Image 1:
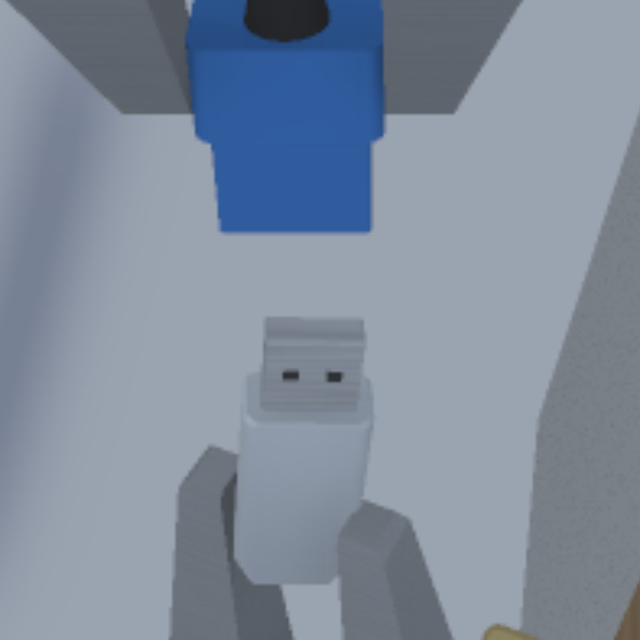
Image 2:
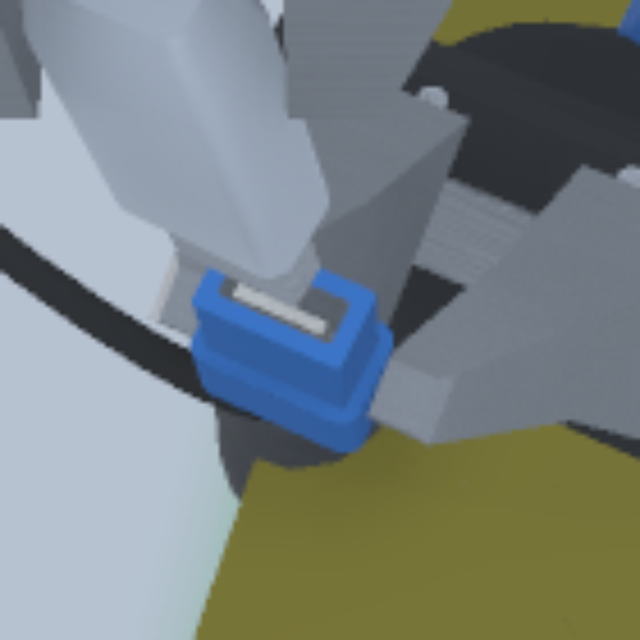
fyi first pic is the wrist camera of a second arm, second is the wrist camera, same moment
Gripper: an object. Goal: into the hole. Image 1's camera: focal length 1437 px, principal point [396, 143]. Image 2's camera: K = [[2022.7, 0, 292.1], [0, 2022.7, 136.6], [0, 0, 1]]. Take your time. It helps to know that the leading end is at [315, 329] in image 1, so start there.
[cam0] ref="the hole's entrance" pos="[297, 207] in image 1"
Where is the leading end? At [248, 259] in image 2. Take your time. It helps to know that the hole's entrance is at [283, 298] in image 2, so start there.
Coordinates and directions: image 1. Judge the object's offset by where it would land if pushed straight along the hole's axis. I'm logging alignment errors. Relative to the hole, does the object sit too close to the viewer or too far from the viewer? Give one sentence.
It sits too far from the viewer.

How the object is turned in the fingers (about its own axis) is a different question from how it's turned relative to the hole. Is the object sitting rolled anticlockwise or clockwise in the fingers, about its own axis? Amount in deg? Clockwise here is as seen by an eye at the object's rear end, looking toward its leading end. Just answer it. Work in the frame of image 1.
30 degrees clockwise

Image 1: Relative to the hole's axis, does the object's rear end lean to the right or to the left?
left

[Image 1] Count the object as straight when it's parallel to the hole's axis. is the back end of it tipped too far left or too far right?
left
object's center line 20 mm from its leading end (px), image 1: [304, 439]
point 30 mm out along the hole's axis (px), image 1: [307, 398]
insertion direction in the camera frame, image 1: [0.00, -0.79, -0.61]
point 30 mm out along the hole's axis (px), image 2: [261, 173]
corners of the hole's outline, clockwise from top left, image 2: [238, 252], [351, 302], [330, 344], [216, 294]
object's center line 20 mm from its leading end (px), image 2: [202, 154]
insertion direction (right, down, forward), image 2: [0.06, 0.42, 0.91]
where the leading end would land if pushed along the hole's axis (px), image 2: [267, 349]
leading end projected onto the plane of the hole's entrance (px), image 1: [308, 176]
